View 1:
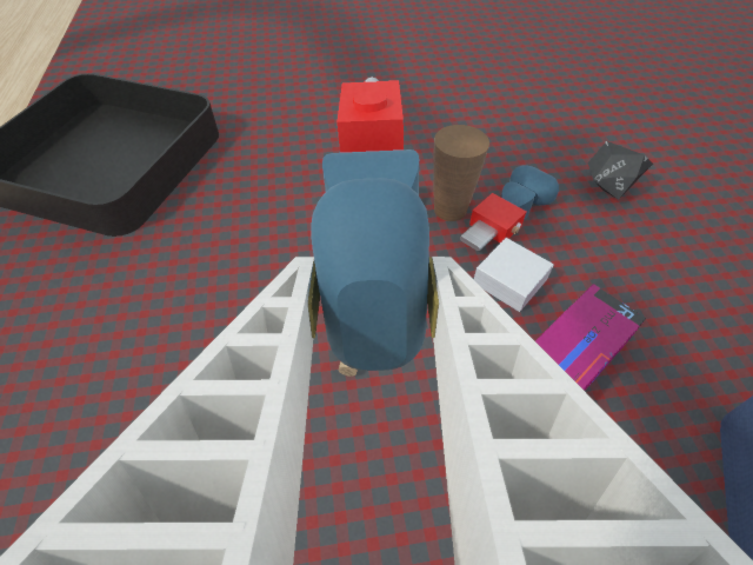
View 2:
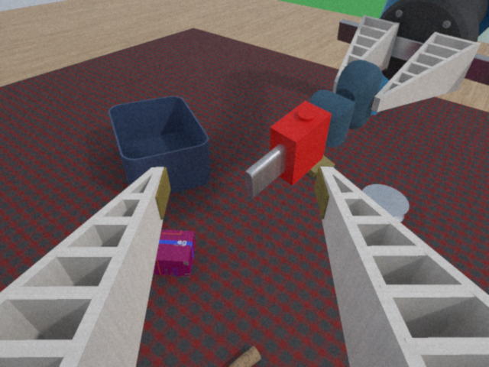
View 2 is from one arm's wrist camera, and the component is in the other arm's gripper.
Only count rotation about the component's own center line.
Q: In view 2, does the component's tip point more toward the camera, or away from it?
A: toward

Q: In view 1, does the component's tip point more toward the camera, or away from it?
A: away

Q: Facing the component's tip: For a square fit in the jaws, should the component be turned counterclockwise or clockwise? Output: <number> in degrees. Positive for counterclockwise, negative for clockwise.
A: +3

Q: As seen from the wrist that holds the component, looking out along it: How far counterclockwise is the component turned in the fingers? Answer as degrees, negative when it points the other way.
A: +3
